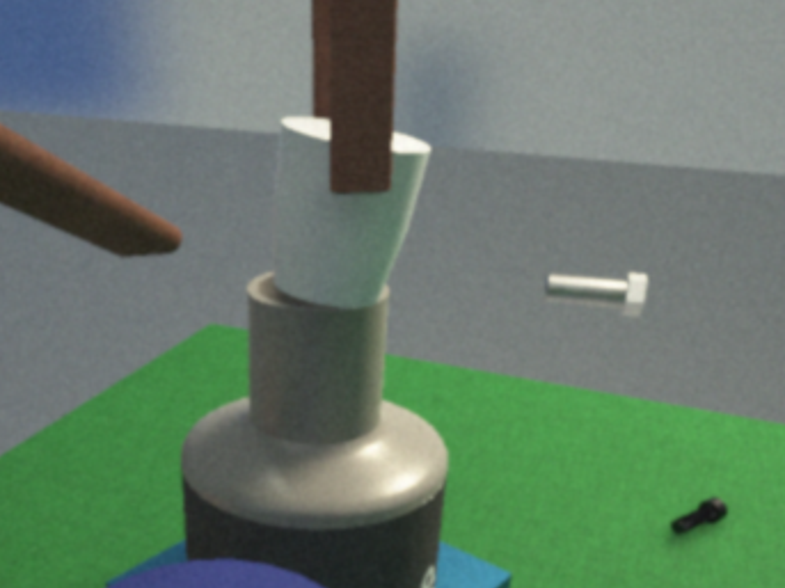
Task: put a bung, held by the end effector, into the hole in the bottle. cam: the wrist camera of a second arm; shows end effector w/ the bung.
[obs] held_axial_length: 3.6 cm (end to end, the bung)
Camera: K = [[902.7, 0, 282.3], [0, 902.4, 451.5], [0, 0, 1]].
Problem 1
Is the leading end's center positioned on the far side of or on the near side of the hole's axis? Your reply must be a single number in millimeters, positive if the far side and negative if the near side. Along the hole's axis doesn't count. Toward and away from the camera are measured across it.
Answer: -20
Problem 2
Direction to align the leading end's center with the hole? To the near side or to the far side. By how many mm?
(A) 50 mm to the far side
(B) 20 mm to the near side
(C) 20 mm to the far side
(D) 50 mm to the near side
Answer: C
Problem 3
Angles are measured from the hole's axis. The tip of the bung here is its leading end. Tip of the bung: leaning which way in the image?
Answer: Left
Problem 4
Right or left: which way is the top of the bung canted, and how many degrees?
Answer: Right, 9 degrees
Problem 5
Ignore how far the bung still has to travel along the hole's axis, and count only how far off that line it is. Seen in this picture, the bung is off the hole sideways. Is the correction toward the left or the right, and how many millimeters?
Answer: Toward the left, 2 mm
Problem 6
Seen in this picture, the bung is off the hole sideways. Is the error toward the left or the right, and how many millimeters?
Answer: Toward the right, 2 mm
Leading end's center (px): (326, 288)
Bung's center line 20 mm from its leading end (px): (342, 205)
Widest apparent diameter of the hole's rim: 122 px
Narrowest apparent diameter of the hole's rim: 38 px
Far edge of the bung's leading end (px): (326, 273)
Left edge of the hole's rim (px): (257, 286)
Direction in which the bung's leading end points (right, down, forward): [-0.16, 0.87, 0.46]
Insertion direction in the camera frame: [-0.01, 0.88, 0.47]
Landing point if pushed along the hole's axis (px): (325, 312)
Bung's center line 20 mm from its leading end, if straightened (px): (328, 204)
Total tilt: 9 deg
